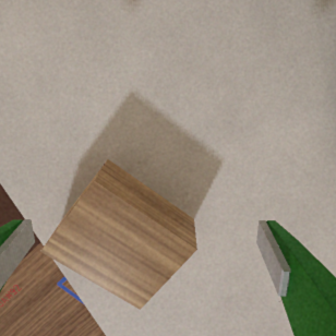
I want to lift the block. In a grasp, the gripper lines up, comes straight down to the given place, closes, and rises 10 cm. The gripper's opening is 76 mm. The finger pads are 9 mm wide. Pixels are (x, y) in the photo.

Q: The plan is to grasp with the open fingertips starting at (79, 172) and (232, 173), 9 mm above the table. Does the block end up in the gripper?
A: No
